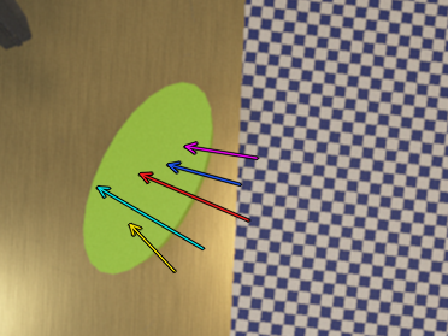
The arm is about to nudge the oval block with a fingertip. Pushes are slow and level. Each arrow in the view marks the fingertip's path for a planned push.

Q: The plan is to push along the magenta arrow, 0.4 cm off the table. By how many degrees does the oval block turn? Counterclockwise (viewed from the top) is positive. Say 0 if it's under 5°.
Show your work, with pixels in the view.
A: The push goes from (257, 158) to (185, 146).
In the view, it goes mostly left.
The center of mass is at (151, 179).
The push's line passes above the center of mass.
Pushing left, above the center of mass, turns it counterclockwise.
Answer: 20
